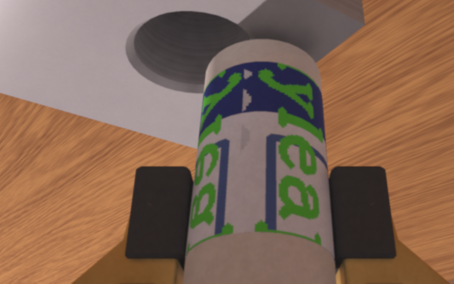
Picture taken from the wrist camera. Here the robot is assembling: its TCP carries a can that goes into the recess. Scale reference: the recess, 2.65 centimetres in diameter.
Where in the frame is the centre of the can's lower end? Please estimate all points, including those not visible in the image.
[263, 75]
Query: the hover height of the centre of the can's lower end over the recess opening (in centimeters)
0.35 cm
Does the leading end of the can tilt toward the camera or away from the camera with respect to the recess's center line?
Away
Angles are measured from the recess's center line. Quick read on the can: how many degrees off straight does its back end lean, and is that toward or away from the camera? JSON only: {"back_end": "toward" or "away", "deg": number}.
{"back_end": "toward", "deg": 8}
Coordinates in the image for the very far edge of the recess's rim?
[196, 89]
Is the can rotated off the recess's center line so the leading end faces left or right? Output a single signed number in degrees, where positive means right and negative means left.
1
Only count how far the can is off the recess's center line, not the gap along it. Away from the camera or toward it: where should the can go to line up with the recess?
Toward it
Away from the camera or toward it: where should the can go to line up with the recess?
Toward it
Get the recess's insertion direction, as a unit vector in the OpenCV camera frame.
[0.00, -0.86, 0.50]
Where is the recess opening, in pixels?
[194, 56]
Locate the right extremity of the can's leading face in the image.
[310, 78]
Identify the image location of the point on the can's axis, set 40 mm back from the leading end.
[260, 243]
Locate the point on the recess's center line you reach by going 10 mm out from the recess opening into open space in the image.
[191, 94]
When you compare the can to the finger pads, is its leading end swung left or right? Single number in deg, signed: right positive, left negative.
1
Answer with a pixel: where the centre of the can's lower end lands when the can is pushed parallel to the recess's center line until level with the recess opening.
[263, 62]
